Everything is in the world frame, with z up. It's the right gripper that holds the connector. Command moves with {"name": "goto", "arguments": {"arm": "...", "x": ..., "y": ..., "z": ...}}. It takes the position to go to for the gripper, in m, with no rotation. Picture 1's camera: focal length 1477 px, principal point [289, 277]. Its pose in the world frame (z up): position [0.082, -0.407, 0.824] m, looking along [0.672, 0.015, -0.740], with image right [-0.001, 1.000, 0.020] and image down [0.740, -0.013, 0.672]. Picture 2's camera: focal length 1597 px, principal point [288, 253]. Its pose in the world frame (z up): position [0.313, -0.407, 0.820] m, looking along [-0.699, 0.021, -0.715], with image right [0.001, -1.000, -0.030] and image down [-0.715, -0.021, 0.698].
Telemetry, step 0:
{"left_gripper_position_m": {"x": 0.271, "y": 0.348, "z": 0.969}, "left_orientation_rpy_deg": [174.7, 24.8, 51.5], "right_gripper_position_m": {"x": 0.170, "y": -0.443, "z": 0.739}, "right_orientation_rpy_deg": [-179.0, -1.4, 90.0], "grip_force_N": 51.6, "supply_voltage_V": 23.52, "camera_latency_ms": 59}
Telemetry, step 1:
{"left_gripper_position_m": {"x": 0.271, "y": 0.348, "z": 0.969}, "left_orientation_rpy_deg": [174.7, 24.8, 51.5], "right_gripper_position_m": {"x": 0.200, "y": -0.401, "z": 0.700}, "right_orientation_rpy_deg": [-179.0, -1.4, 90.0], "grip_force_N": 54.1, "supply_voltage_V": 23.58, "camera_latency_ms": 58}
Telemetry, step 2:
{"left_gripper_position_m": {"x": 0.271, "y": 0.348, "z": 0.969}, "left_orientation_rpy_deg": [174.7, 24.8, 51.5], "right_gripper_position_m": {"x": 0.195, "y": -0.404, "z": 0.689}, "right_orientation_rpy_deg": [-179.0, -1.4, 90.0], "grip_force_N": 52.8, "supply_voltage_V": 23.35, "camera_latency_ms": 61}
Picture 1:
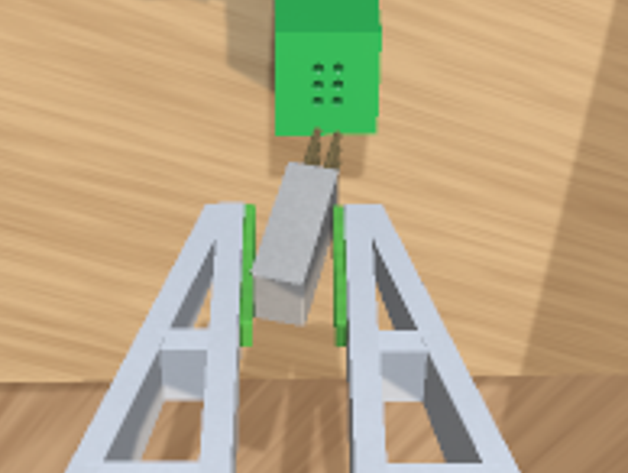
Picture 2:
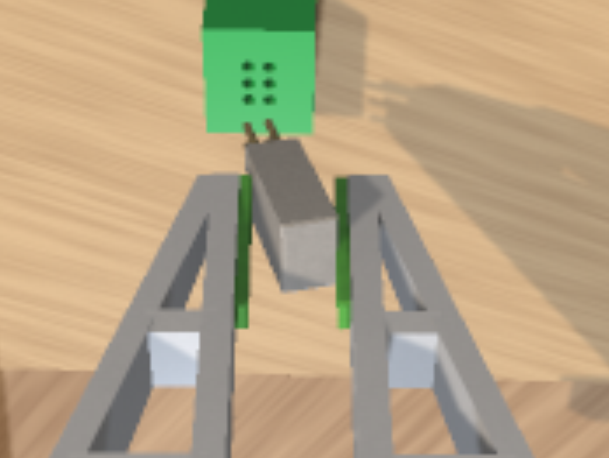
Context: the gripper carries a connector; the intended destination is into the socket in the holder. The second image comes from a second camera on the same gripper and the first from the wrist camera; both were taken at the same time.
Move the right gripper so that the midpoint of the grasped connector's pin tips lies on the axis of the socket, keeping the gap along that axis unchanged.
{"name": "goto", "arguments": {"arm": "right", "x": 0.194, "y": -0.404, "z": 0.689}}
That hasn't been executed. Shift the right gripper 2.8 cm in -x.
{"name": "goto", "arguments": {"arm": "right", "x": 0.167, "y": -0.404, "z": 0.689}}
